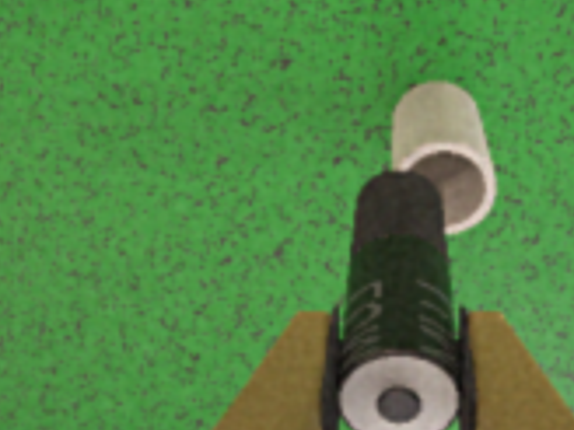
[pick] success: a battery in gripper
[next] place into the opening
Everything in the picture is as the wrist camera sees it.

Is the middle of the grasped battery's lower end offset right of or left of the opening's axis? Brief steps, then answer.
Leading end at (399, 207), opening at (444, 189)
Gap along the axis ≈ 10.8 mm
Pushed straight in, it lands at (399, 180)
Its miss has a component of 44.4 px left
Scale that way ≈ 5.76 px/mm
Offset = 44.4 / 5.76 = 7.7 mm
Final answer: Left

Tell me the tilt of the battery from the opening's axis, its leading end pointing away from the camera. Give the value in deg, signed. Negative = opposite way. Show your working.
Leading end at (399, 207)
50 mm back along its center line: (399, 401)
If it were straight, that would be at (399, 401)
The difference has a component of 0.0 px toward the camera
At about 6.78 px/mm, that's 0.0 / 6.78 = 0.0 mm
Its tail end leans asin(0.0 / 50) = 0° that way
Final answer: 0
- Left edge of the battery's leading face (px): (355, 210)
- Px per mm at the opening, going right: 5.7
